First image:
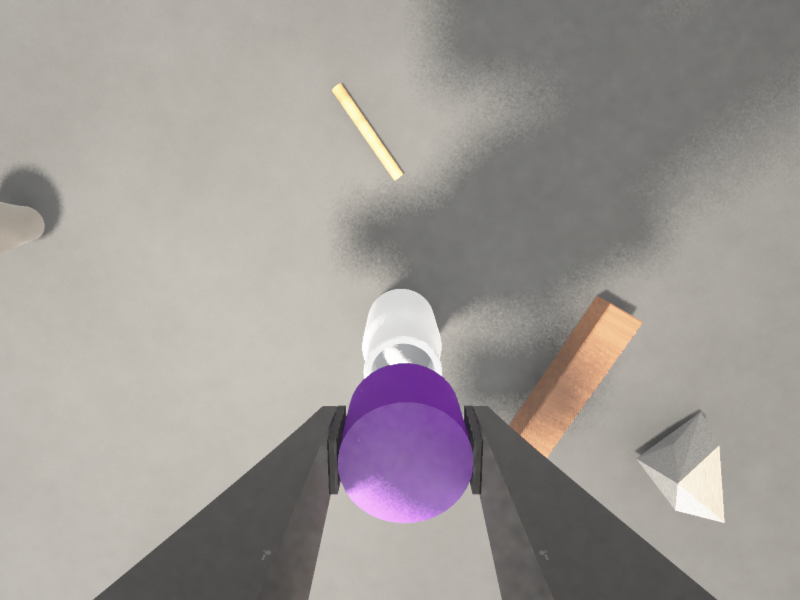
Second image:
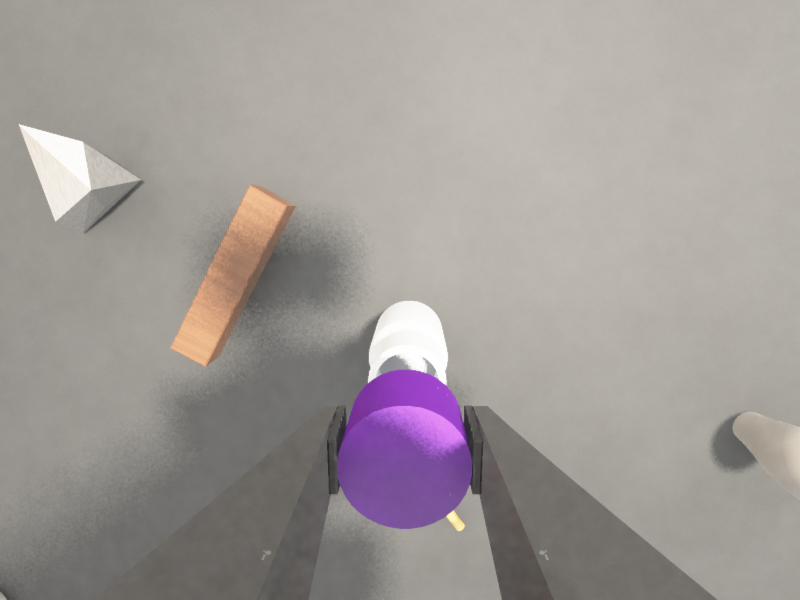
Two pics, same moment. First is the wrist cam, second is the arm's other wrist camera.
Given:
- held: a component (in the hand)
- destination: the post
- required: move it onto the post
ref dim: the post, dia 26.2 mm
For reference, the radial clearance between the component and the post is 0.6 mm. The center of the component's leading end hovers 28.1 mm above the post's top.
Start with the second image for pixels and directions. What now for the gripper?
It's lined up and straight, so guide it straight on.
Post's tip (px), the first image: [403, 374]
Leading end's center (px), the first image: [404, 414]
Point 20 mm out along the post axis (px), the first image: [404, 401]
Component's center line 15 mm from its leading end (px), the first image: [405, 444]
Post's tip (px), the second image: [407, 383]
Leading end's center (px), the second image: [406, 421]
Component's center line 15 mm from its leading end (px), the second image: [405, 449]
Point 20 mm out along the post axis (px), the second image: [406, 409]
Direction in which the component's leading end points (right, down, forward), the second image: [0.02, -0.19, 0.98]
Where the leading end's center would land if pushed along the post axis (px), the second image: [407, 383]
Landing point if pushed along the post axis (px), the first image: [402, 374]
